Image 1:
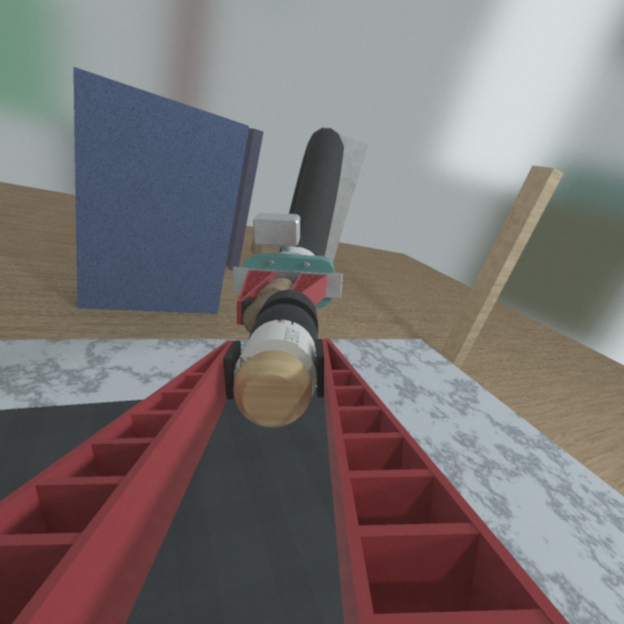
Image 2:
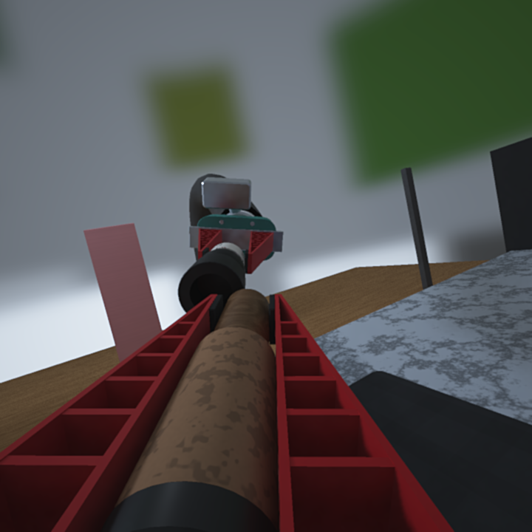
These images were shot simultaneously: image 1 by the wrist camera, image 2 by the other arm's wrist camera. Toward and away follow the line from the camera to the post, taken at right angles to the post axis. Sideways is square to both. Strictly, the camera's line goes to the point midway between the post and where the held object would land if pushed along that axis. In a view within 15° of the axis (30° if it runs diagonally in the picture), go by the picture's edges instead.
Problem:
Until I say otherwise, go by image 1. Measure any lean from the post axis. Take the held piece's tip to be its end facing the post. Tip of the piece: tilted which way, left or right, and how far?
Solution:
4° to the left
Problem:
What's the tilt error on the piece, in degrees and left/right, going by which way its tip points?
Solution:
4° left
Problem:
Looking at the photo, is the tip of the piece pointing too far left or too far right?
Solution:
It's pointing too far left.
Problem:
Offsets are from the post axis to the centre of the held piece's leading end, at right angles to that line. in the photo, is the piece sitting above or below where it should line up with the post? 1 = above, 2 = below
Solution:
1
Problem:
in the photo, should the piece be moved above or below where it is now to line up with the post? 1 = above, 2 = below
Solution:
2
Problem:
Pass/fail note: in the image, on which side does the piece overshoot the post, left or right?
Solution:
Right
